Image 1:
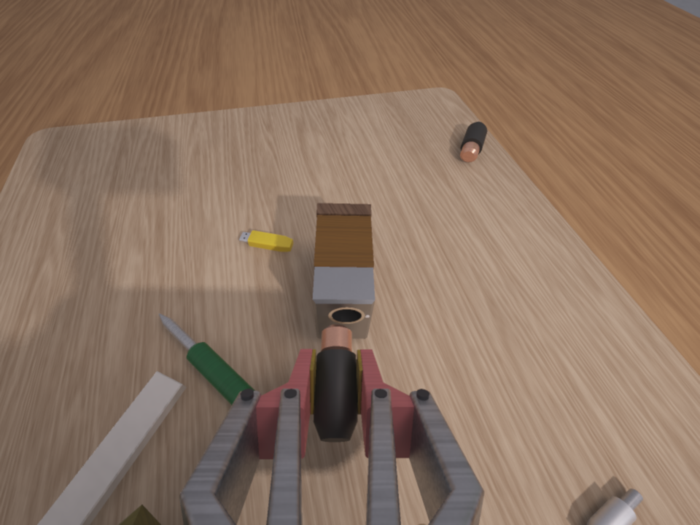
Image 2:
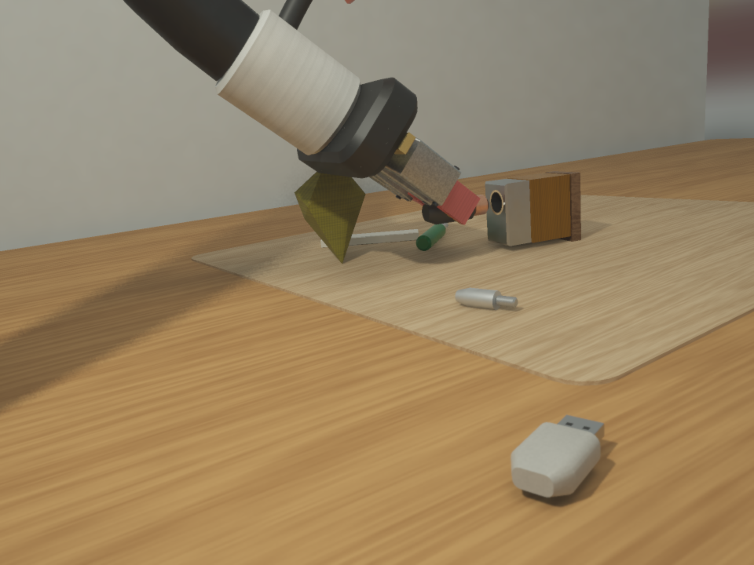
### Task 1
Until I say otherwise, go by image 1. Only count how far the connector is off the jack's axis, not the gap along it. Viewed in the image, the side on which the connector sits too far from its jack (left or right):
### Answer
Left

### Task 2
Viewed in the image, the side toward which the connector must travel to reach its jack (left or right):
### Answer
Right
